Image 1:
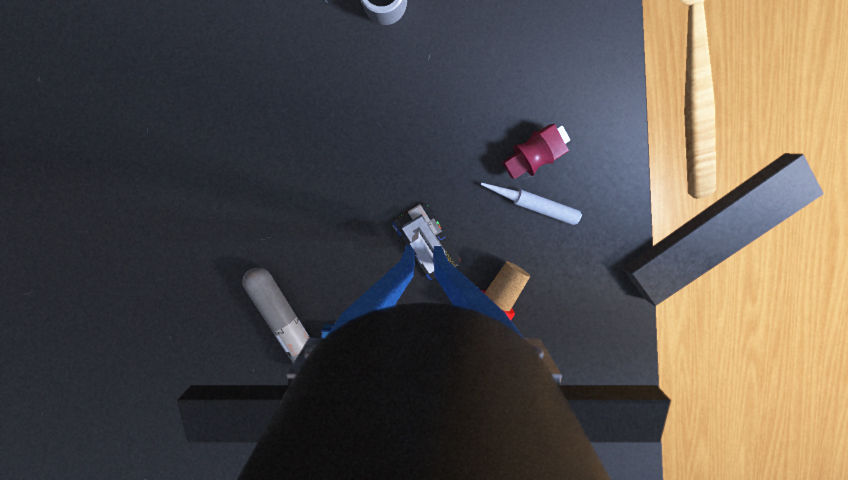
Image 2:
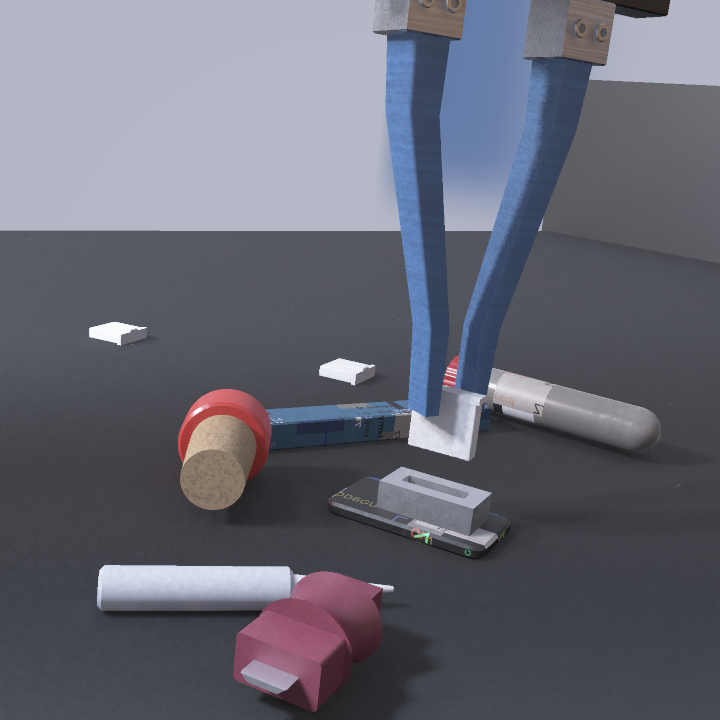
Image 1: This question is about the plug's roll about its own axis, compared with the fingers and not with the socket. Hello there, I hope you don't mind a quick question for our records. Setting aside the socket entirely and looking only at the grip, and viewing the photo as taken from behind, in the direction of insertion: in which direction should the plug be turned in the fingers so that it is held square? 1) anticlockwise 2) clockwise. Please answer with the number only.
2
